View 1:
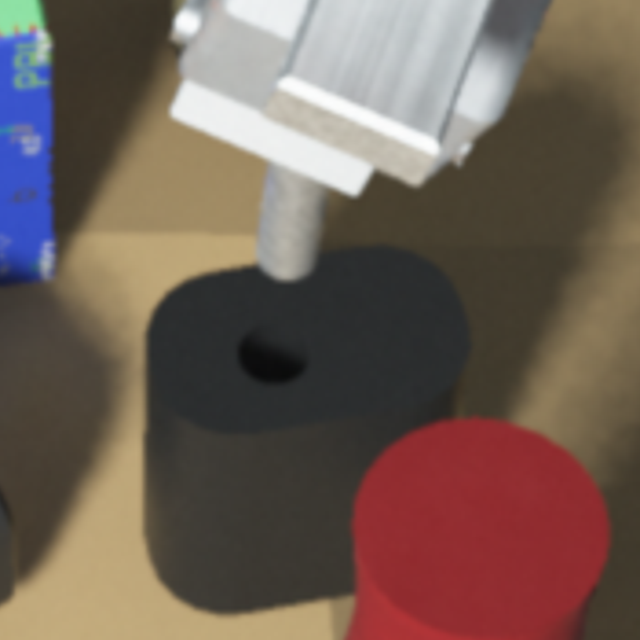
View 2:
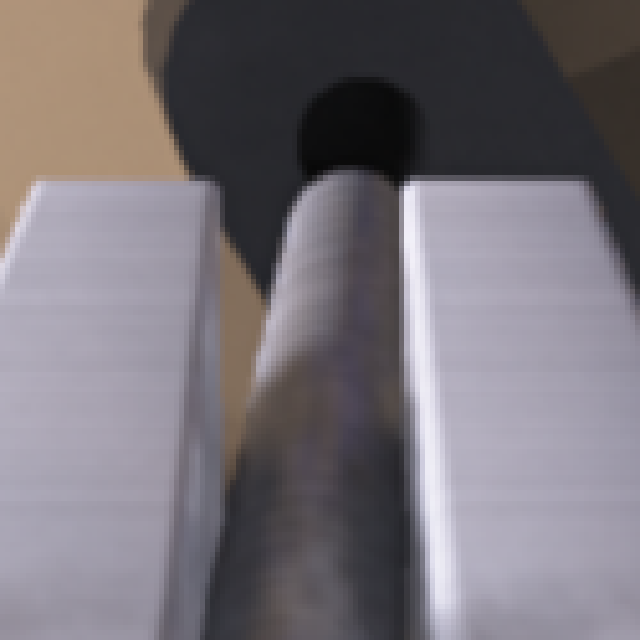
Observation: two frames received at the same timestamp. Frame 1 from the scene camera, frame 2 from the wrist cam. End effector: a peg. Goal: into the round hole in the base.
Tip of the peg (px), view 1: (287, 251)
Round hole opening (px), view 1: (273, 354)
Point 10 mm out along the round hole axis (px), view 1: (276, 299)
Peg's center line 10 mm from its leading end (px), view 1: (294, 205)
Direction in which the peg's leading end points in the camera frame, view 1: [-0.04, 0.49, 0.87]
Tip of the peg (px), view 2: (353, 236)
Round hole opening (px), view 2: (363, 144)
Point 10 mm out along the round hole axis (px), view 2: (383, 167)
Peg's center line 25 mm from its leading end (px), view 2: (334, 381)
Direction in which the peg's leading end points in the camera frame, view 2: [0.04, -0.07, 1.00]
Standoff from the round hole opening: 23.2 mm
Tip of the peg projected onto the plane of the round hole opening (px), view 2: (310, 174)
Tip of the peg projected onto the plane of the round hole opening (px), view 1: (279, 381)
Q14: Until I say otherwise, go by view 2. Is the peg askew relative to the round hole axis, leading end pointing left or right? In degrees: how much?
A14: 8 degrees right
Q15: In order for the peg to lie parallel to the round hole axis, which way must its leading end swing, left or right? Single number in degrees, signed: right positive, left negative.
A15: -8
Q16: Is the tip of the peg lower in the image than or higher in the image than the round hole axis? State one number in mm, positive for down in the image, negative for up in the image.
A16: 1.6
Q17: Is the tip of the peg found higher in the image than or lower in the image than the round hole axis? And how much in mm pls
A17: 1.6 mm lower
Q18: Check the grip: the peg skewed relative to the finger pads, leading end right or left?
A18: Right
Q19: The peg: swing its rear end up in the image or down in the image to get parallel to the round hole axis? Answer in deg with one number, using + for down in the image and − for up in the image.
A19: -5
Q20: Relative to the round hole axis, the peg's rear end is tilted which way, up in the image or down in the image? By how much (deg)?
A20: 5 degrees down
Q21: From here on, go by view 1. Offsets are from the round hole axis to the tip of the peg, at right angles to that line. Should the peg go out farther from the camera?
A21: Yes
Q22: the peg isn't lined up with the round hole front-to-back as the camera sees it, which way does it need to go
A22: back, away from the camera
